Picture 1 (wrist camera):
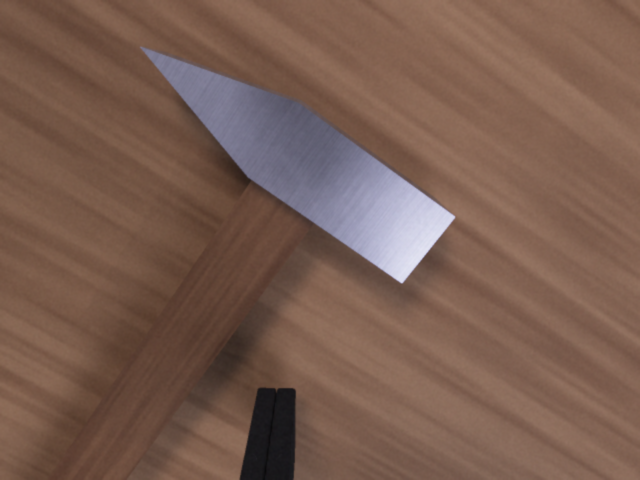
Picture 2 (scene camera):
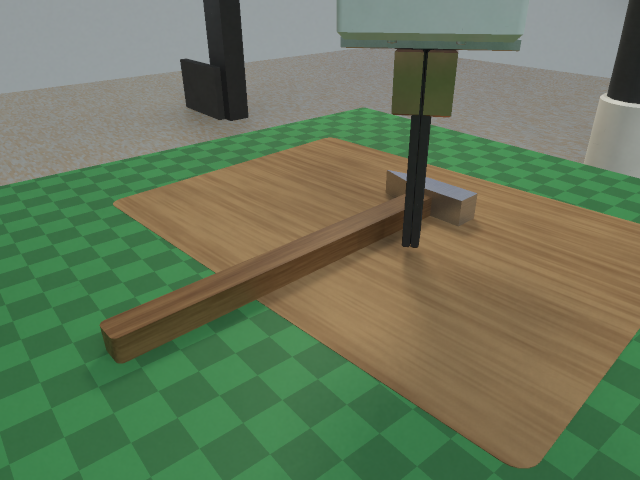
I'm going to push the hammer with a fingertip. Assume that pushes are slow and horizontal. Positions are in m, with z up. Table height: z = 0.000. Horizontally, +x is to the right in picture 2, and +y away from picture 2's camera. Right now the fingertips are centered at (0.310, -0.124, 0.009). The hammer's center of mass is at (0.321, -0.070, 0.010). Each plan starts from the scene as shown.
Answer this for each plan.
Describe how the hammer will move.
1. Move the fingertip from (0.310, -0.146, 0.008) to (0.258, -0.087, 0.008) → It slides, and turns clockwise by about 35° (seen from above).
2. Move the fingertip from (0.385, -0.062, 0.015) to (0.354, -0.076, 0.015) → It slides, and turns clockwise by about 10° (seen from above).
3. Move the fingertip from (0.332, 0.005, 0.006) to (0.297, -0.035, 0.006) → It slides, and turns counterclockwise by about 25° (seen from above).
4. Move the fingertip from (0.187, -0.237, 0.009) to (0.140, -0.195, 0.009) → It slides, and turns clockwise by about 10° (seen from above).
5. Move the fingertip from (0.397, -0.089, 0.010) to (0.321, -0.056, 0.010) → It slides, and turns counterclockwise by about 20° (seen from above).
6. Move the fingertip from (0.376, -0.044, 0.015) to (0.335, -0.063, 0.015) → It slides along with almost no turn.
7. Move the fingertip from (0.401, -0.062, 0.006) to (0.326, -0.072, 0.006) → It slides, and turns clockwise by about 10° (seen from above).
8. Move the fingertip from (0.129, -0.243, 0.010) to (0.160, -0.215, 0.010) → It slides along with almost no turn.
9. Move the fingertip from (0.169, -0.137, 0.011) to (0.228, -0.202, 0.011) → It slides, and turns counterclockwise by about 20° (seen from above).
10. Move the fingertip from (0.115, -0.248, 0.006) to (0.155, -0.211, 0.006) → It slides along with almost no turn.
